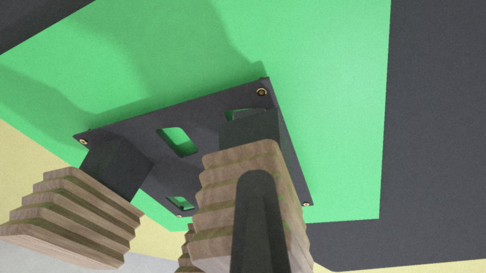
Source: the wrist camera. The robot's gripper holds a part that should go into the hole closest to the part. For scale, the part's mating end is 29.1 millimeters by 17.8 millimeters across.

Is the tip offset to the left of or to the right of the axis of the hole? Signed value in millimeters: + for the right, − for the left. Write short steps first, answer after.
Tip at (255, 126), hole at (247, 127)
Gap along the axis ≈ 1.0 mm
Pushed straight in, it lands at (255, 125)
Its miss has a component of 8.3 px to the right
Scale that way ≈ 1.74 px/mm
Offset = 8.3 / 1.74 = 4.8 mm
So: +4.8
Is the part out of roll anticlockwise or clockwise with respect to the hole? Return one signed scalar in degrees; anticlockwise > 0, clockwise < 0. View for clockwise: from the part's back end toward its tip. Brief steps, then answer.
Across its tip, its midline runs from (241, 130) to (270, 122)
Matched to the hole, that would run from (242, 130) to (270, 122)
So it's rolled about 1° clockwise
So: -1
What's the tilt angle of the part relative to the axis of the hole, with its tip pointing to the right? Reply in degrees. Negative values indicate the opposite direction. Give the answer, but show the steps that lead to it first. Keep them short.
Tip at (255, 126)
20 mm back along its center line: (257, 152)
If it were straight, that would be at (253, 153)
The difference has a component of 3.7 px to the right
At about 1.98 px/mm, that's 3.7 / 1.98 = 1.9 mm
Its back end leans asin(1.9 / 20) = 5° that way, so its tip points to the left
So: -5
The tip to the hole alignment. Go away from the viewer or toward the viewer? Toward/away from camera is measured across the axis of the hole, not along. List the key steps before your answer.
Tip at (255, 126), hole at (247, 127)
Gap along the axis ≈ 1.0 mm
Pushed straight in, it lands at (255, 125)
Its miss has a component of 2.8 px toward the viewer
Scale that way ≈ 1.26 px/mm
Offset = 2.8 / 1.26 = 2.2 mm
So: Away
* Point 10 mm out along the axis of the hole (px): (245, 139)
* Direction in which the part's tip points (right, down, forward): [0.00, -0.69, 0.72]
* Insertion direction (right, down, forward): [0.09, -0.72, 0.69]
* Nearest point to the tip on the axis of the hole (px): (247, 128)
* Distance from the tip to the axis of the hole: 5.2 mm
